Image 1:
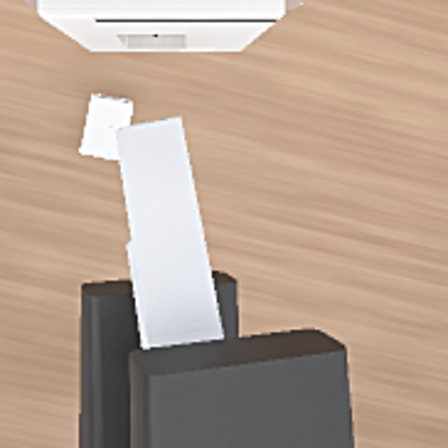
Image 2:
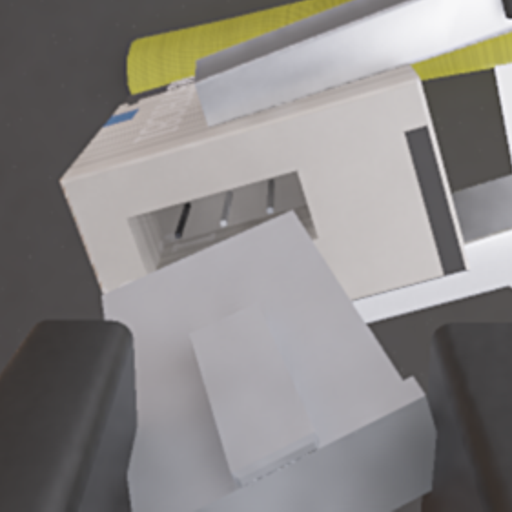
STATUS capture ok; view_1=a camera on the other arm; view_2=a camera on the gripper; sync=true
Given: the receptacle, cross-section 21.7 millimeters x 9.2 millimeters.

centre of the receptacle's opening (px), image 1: (154, 42)
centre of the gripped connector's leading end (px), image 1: (153, 139)
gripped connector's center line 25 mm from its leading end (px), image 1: (188, 332)
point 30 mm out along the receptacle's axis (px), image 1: (153, 260)
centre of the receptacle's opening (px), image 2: (222, 228)
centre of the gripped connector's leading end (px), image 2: (212, 281)
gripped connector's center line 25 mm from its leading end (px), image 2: (281, 465)
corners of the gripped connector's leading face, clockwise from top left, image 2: (101, 293), (291, 208), (313, 271), (132, 355)
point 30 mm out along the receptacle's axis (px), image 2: (192, 377)
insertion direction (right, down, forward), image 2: [0.01, -0.22, 0.97]
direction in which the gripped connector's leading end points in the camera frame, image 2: [-0.29, -0.31, 0.90]
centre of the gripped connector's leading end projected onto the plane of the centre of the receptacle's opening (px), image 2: (222, 227)
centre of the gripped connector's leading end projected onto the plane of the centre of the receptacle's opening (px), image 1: (154, 42)
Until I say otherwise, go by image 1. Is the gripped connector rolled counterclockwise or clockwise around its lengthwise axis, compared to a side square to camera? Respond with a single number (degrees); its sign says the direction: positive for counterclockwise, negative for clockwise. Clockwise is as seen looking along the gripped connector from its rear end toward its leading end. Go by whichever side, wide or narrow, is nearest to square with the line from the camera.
2
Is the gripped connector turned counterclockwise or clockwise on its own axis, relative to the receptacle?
counterclockwise
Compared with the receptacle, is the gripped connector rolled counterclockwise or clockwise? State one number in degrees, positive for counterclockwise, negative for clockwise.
2
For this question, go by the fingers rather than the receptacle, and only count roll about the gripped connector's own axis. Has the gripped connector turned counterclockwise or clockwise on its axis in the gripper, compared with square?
counterclockwise
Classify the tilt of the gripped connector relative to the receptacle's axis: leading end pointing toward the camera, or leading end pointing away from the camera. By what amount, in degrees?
away, 16°
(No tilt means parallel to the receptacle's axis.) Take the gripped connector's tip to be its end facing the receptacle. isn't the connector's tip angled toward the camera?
no
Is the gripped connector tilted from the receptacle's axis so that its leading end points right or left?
left
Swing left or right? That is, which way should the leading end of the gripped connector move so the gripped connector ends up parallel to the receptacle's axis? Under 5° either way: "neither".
right
